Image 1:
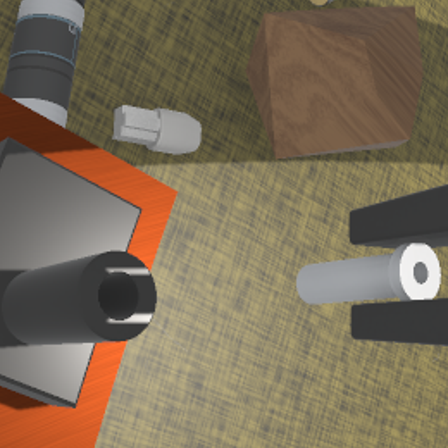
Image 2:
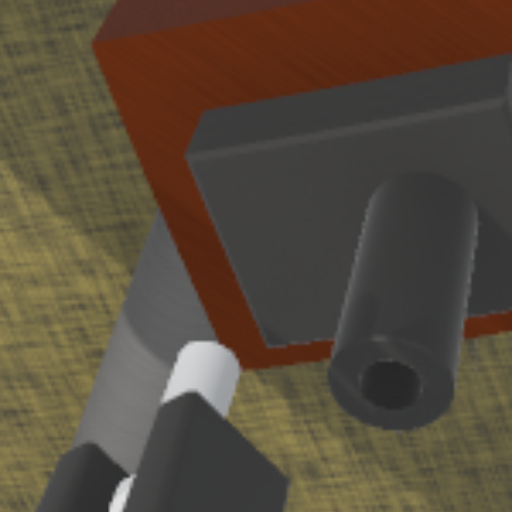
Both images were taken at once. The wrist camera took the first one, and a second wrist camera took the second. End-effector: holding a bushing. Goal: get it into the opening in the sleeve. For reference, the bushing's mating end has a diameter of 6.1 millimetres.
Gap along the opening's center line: 19.3 mm
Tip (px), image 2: [209, 365]
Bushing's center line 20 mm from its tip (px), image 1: [408, 274]
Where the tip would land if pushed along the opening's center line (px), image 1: [237, 292]
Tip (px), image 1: [311, 284]

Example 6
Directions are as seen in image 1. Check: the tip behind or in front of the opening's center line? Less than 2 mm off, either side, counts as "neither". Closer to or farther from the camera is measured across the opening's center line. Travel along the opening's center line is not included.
Behind

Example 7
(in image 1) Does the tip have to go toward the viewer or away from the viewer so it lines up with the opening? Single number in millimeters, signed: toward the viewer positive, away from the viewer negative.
22.7
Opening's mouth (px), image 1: [119, 295]
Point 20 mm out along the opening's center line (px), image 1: [188, 286]
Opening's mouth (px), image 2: [390, 386]
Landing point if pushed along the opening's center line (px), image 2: [247, 251]
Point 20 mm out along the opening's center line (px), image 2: [366, 510]
